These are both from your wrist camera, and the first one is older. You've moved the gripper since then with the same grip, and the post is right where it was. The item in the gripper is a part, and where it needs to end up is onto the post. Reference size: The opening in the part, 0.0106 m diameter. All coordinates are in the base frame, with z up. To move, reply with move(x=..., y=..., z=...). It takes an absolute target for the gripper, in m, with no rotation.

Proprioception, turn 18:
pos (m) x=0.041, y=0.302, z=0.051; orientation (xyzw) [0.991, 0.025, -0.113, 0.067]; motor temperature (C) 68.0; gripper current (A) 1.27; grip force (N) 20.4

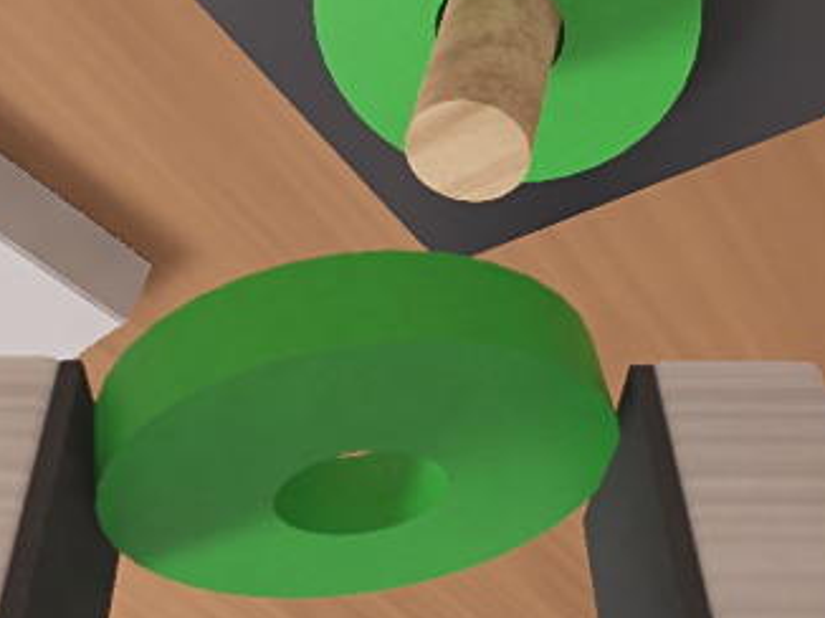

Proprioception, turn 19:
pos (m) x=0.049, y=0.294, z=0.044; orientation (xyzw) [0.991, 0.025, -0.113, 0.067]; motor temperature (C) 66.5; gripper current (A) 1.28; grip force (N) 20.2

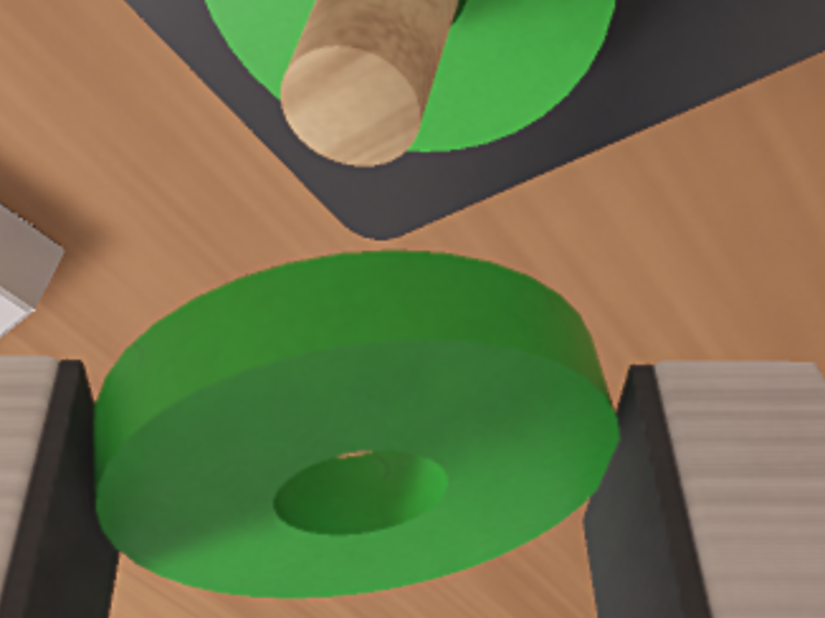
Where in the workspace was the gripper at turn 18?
x=0.041, y=0.302, z=0.051
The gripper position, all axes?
x=0.049, y=0.294, z=0.044
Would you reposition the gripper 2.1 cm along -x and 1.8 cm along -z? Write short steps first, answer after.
Now at x=0.049, y=0.294, z=0.044
Move by x=-0.021, y=0.000, z=-0.018
x: 0.049 - 0.021 = 0.028
y: 0.294 + 0.000 = 0.294
z: 0.044 - 0.018 = 0.026
Final answer: move(x=0.028, y=0.294, z=0.026)
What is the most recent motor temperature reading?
66.5 C
